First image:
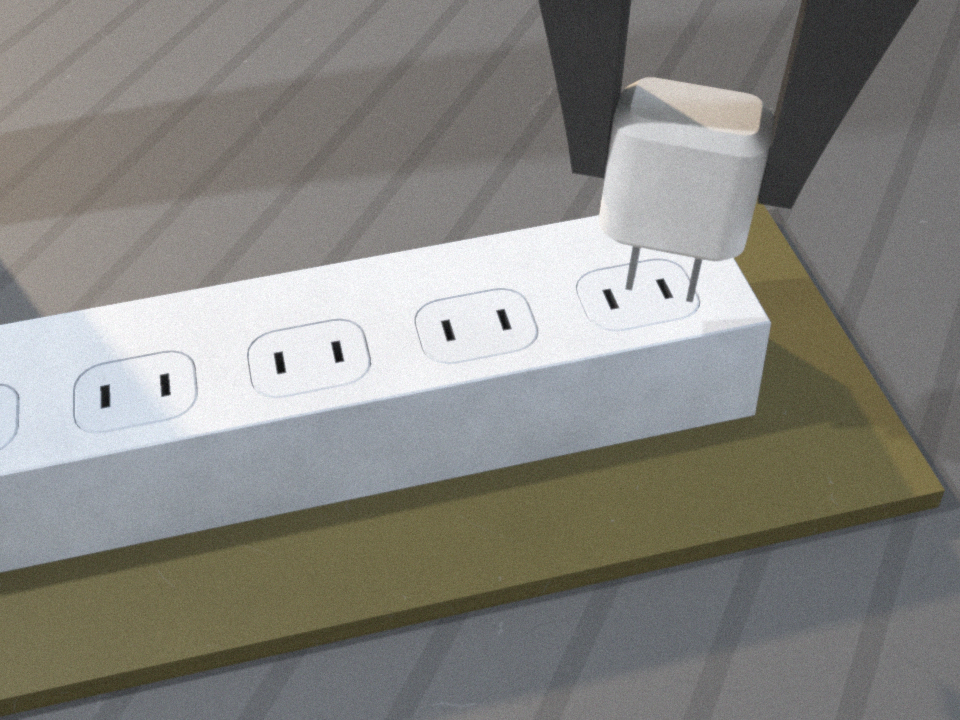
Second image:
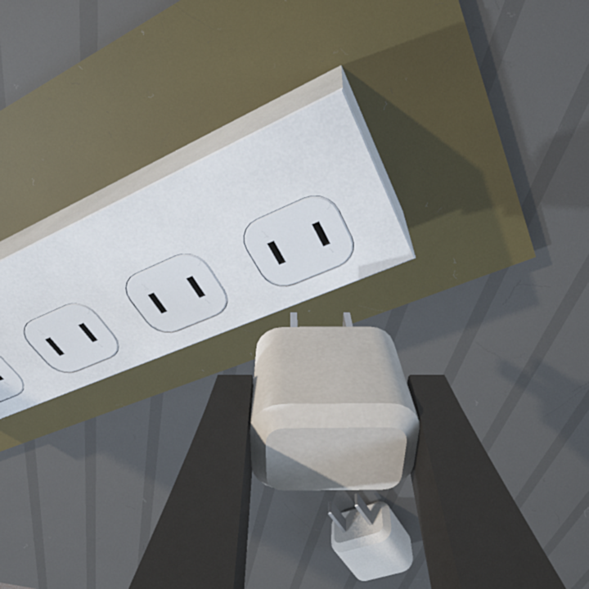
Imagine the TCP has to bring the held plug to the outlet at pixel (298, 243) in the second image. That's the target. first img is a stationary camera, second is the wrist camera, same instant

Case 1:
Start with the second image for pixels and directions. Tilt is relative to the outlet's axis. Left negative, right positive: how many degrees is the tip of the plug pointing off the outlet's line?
-5°

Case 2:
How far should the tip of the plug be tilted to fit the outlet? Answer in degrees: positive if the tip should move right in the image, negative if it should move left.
+5°

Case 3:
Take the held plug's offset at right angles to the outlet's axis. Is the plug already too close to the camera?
No

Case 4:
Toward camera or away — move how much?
13.3 mm toward the camera.

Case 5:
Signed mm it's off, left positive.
-6.8 mm

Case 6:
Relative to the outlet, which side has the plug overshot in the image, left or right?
Right

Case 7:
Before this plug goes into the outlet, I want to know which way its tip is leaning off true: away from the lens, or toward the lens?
Away from the lens

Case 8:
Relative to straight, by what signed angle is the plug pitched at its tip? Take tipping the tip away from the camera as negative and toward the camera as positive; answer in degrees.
-3°

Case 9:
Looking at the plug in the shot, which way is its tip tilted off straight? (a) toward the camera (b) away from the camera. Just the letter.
b

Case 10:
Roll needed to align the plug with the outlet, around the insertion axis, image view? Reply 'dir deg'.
ccw 27

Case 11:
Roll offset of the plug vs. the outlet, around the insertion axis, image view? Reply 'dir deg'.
cw 27

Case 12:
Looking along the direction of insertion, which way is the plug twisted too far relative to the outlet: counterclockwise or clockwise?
clockwise
